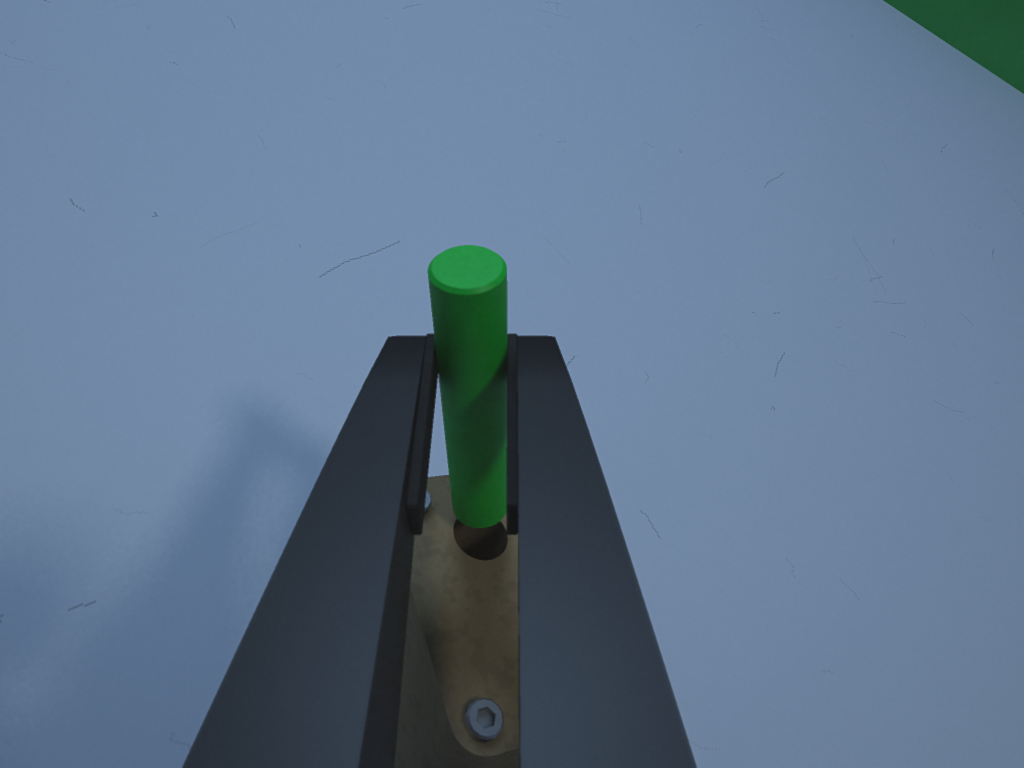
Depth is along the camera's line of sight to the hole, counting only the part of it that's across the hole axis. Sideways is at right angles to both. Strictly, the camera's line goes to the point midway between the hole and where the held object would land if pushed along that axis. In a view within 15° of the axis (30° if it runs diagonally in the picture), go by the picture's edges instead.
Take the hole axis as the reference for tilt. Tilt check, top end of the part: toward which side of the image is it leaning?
Left
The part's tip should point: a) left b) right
a
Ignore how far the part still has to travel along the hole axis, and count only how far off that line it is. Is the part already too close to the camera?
No
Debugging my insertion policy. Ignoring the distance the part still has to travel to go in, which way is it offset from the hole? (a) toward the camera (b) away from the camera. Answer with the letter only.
b
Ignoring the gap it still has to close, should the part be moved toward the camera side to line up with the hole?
Yes
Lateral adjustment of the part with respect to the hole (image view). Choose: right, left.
Right
